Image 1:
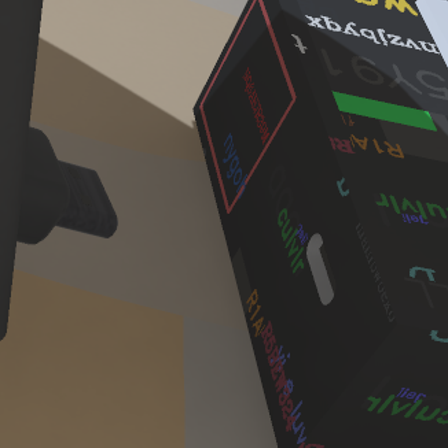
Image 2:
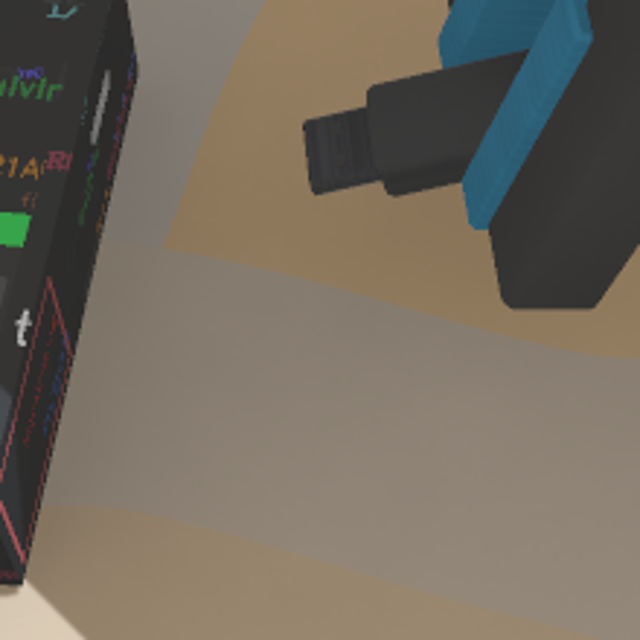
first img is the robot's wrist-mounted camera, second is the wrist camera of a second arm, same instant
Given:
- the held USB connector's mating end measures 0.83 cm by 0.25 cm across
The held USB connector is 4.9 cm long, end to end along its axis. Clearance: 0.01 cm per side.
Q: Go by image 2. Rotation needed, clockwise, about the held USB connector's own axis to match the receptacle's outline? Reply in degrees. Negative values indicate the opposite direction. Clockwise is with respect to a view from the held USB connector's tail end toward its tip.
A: 1
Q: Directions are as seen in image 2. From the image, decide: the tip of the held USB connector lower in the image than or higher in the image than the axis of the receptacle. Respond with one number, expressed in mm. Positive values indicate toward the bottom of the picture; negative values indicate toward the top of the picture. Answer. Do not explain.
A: 3
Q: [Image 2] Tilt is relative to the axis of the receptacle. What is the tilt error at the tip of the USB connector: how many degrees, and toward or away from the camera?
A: 5° away from the camera
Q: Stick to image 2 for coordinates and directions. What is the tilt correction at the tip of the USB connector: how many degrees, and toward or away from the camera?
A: 5° toward the camera
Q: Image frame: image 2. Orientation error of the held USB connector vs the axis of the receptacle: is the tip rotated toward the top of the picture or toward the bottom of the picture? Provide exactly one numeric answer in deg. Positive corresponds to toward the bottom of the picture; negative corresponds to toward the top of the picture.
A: 18
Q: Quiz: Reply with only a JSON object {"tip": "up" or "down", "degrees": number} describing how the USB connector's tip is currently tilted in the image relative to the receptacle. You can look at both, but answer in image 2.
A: {"tip": "down", "degrees": 18}
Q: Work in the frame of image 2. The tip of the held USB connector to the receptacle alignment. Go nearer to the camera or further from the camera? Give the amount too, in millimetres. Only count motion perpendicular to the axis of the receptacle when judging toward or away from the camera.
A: further, 2 mm
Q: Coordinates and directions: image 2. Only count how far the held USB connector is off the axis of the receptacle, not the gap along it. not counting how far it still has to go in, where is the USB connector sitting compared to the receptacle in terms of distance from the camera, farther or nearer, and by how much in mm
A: nearer, 2 mm
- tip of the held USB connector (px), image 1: (101, 204)
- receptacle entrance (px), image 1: (321, 268)
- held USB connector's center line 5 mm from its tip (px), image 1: (57, 192)
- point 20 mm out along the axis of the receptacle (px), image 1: (119, 230)
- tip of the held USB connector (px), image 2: (308, 158)
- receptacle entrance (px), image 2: (100, 106)
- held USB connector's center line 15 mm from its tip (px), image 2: (457, 124)
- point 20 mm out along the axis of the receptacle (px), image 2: (300, 125)
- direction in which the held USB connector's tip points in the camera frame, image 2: [-0.97, 0.23, 0.08]
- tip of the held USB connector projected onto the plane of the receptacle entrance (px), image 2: (93, 138)
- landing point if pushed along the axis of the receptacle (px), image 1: (311, 244)
